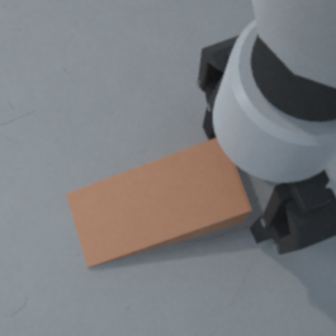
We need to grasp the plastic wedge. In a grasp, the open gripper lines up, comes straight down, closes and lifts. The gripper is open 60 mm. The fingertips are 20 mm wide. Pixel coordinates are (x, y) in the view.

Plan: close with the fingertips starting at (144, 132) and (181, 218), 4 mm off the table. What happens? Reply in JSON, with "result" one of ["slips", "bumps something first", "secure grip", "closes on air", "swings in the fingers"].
{"result": "bumps something first"}
